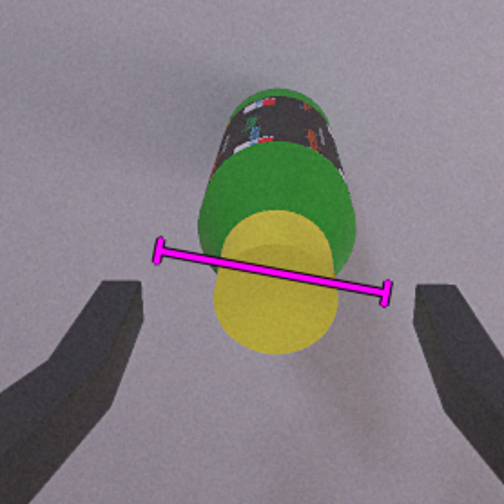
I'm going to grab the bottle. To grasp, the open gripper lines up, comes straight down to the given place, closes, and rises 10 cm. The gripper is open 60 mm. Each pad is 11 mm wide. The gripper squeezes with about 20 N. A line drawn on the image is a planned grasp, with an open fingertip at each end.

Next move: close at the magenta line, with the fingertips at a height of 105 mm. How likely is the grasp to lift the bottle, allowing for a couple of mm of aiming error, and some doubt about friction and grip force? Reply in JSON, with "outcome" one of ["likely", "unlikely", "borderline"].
{"outcome": "likely"}
